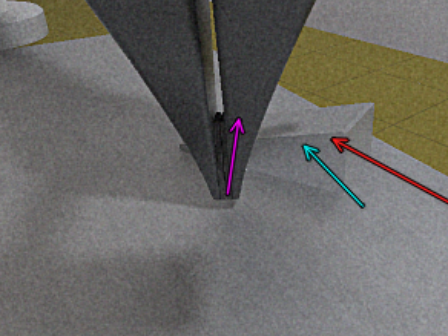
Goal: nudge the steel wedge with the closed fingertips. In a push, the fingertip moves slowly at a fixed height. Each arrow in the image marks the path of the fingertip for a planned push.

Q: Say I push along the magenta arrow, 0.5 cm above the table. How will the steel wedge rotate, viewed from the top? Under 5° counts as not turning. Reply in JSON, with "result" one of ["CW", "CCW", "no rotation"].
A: {"result": "CW"}

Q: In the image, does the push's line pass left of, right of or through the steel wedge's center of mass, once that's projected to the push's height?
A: Left of it

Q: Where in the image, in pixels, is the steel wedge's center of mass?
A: (294, 141)

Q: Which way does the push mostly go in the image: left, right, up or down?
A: up

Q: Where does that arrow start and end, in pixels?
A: From (227, 194) to (238, 119)
